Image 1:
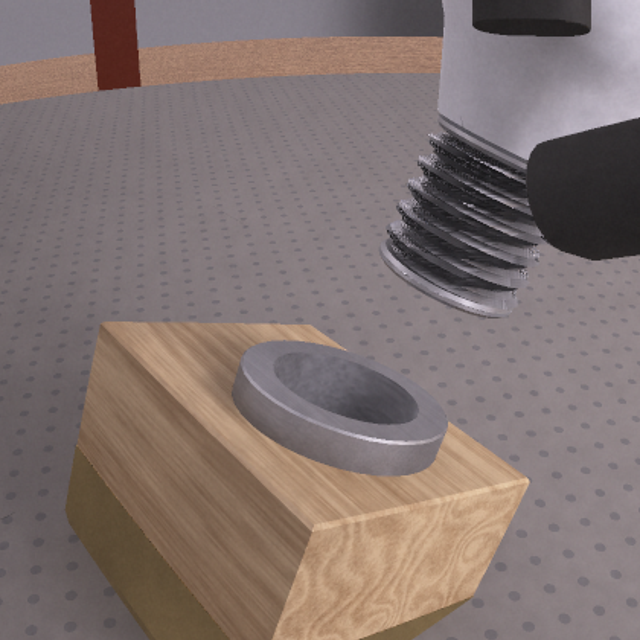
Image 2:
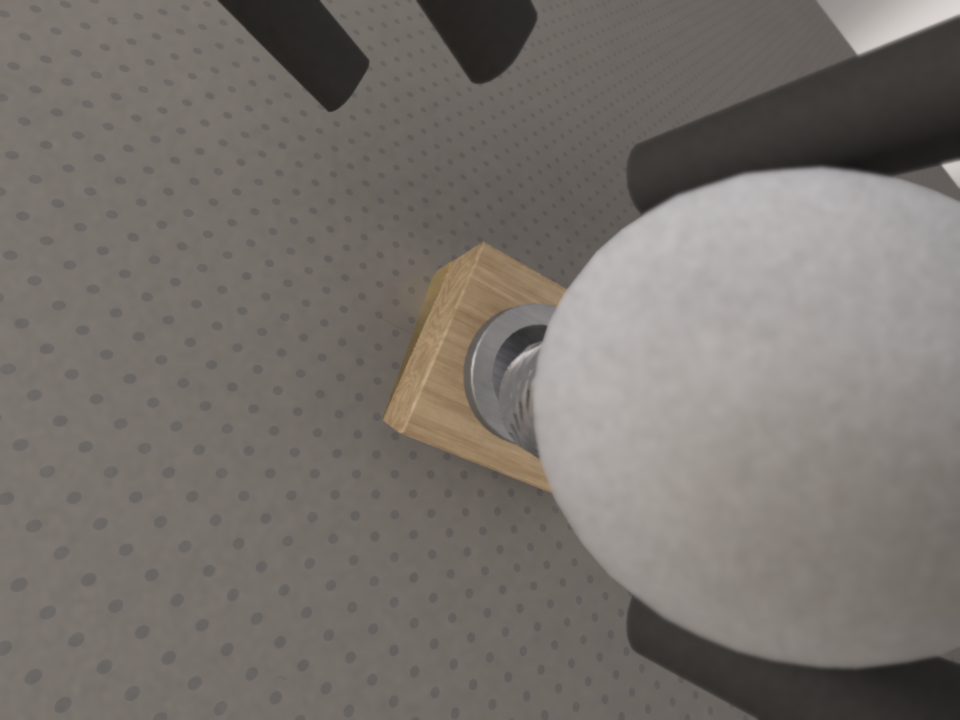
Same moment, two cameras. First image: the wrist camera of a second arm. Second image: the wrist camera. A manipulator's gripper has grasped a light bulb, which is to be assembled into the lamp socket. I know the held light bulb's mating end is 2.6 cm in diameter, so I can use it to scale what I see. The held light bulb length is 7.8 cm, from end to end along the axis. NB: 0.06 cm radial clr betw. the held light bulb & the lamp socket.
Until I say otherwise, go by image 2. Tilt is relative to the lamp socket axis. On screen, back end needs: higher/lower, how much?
Lower, 3°

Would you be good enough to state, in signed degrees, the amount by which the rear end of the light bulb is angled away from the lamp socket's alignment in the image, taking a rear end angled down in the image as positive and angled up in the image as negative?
-3°

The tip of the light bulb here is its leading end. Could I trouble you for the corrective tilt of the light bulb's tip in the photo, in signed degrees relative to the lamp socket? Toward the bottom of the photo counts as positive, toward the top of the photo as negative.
-3°

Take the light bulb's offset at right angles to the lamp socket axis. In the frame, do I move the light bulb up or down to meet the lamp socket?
up

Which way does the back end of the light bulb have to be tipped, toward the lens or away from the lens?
Away from the lens

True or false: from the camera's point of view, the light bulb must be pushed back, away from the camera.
True

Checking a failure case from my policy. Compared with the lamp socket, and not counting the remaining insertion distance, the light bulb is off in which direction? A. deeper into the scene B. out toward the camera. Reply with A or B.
B
